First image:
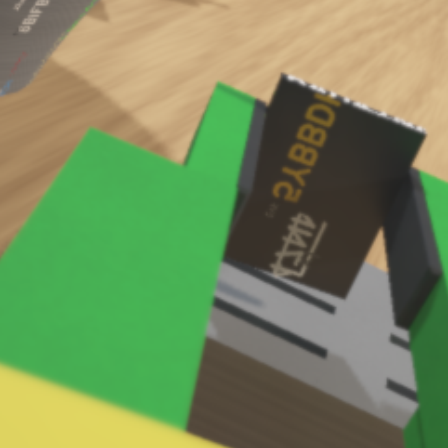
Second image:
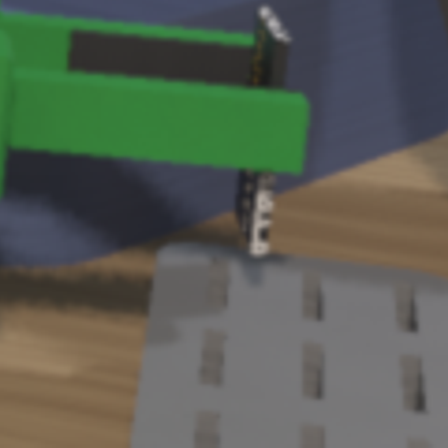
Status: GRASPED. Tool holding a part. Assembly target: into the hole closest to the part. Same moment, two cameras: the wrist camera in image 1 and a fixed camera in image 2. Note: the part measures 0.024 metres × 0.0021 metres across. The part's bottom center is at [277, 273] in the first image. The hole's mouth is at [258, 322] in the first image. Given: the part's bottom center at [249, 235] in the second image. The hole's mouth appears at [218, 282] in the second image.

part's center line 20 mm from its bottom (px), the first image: [324, 170]
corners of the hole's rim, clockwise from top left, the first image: [191, 284], [328, 349], [326, 360], [186, 293]
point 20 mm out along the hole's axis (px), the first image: [310, 223]
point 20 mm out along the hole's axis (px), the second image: [232, 151]
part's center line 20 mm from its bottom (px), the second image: [264, 102]
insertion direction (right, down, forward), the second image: [-0.10, 0.99, 0.07]
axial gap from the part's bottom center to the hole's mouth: 7.5 mm
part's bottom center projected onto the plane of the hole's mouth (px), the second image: [244, 284]
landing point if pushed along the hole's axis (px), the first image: [259, 308]
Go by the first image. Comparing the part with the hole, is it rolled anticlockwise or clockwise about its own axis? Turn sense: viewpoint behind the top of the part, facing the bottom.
anticlockwise
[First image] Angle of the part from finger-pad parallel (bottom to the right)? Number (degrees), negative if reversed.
+2.6
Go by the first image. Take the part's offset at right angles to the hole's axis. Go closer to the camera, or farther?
Closer.
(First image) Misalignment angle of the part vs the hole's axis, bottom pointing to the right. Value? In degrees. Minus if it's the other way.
+2.7
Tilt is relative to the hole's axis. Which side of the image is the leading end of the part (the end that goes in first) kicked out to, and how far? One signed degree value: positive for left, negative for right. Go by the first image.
-2.7°
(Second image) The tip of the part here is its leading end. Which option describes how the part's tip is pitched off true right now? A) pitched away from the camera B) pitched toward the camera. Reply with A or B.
B
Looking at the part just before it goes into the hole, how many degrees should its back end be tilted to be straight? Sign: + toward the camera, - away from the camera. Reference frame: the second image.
+2.7°
